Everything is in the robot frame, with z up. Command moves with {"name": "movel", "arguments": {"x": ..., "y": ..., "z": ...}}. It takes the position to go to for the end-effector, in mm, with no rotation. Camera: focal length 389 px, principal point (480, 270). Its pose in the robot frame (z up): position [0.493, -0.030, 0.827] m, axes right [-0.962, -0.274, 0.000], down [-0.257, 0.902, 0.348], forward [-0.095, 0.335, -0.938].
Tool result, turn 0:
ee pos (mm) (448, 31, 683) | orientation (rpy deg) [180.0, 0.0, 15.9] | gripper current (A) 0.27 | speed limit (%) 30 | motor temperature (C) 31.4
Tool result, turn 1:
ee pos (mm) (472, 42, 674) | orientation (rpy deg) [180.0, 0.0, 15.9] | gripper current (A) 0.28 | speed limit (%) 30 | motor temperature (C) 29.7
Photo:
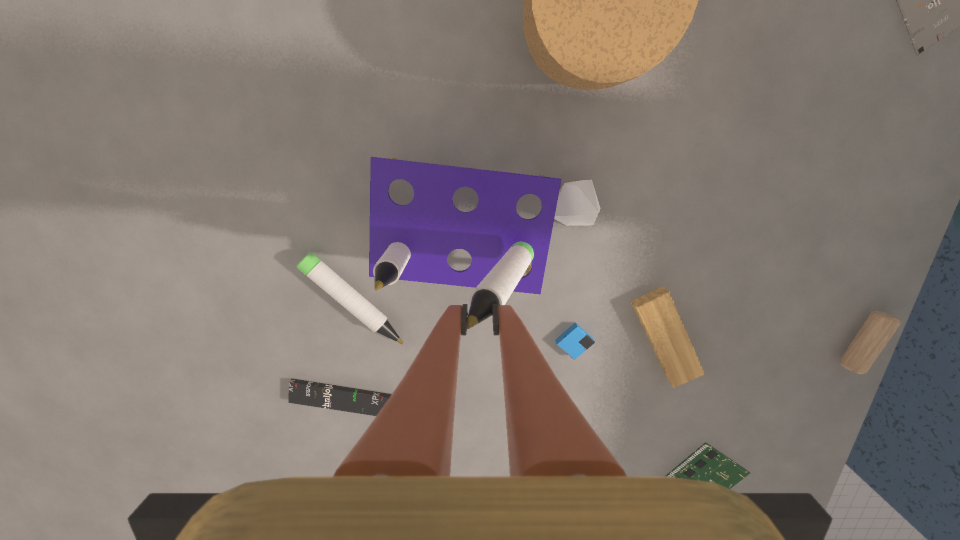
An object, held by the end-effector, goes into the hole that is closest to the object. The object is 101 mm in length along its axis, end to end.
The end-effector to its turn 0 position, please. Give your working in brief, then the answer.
Now at (472, 42, 674)
Move by (-24, -11, 9)
x: 472 - 24 = 448
y: 42 - 11 = 31
z: 674 + 9 = 683
Answer: {"name": "movel", "arguments": {"x": 448, "y": 31, "z": 683}}

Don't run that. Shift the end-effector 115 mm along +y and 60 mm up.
{"name": "movel", "arguments": {"x": 472, "y": 157, "z": 734}}

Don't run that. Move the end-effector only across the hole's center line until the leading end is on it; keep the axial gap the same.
{"name": "movel", "arguments": {"x": 469, "y": 54, "z": 674}}
